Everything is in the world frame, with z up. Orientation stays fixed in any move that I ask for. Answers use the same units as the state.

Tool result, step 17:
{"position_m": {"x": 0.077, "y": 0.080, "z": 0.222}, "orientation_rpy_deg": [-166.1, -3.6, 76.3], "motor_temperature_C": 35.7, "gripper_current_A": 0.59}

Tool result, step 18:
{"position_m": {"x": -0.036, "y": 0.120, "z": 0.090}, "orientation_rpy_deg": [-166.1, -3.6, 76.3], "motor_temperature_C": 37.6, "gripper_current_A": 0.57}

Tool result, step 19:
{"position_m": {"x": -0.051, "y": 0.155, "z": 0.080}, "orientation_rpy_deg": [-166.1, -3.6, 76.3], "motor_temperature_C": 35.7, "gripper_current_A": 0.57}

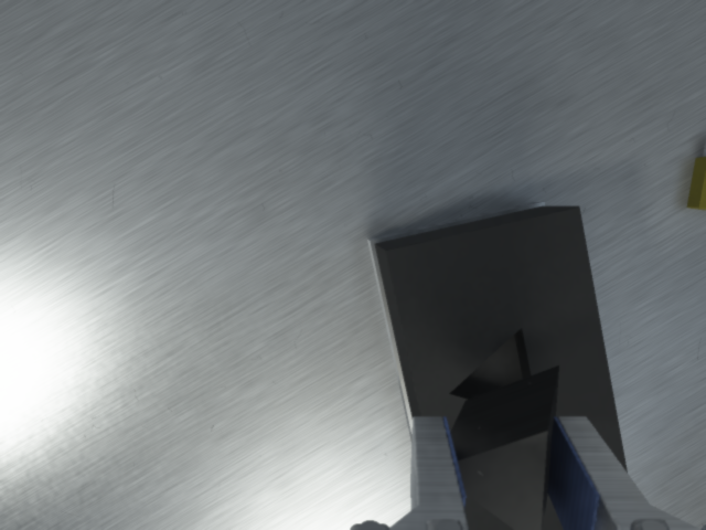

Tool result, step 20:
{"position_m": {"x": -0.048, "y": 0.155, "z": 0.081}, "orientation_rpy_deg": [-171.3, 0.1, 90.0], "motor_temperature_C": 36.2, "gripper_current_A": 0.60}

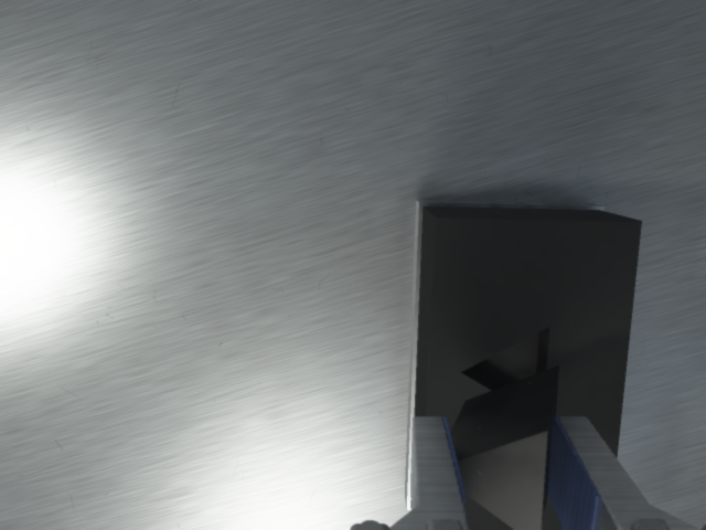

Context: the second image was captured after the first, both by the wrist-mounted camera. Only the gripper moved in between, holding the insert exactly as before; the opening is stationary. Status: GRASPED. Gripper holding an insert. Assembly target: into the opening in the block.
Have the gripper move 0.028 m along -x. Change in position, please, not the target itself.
{"x": -0.028, "y": 0.000, "z": 0.000}
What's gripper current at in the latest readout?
0.60 A
